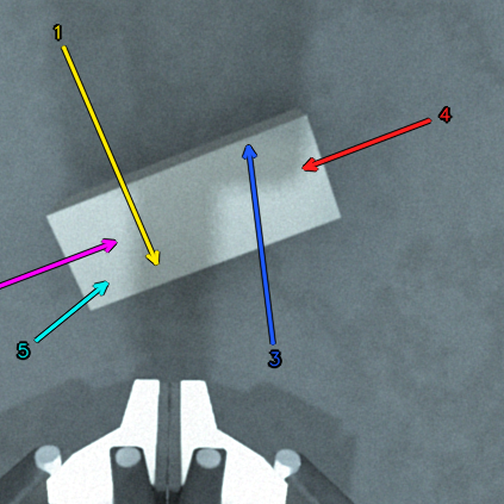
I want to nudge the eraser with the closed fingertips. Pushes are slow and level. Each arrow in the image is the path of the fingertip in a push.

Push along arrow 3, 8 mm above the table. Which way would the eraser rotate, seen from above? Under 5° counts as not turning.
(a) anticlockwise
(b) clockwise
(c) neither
a

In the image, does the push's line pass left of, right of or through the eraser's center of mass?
Right of it

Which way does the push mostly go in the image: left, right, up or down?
up
